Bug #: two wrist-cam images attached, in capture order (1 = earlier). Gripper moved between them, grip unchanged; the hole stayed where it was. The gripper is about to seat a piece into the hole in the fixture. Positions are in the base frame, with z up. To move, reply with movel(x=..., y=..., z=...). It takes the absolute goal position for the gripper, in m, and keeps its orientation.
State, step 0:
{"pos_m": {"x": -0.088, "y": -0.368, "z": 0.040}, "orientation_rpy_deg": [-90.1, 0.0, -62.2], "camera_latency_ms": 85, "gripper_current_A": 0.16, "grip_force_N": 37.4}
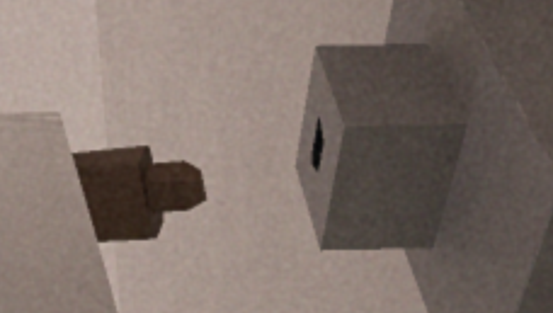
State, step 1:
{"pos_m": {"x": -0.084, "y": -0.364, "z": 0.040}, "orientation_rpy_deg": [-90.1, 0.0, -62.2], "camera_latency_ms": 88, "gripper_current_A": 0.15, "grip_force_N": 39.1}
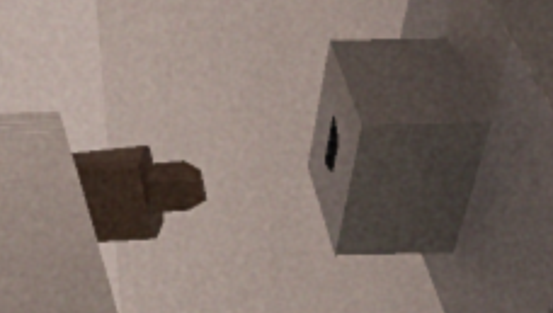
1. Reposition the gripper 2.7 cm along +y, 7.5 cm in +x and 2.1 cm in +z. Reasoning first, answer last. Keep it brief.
Now at {"x": -0.084, "y": -0.364, "z": 0.040}
Move by {"x": 0.075, "y": 0.027, "z": 0.021}
x: -0.084 + 0.075 = -0.009
y: -0.364 + 0.027 = -0.337
z: 0.040 + 0.021 = 0.061
Final answer: movel(x=-0.009, y=-0.337, z=0.061)

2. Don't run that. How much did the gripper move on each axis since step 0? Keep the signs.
{"x": 0.004, "y": 0.004, "z": 0.000}
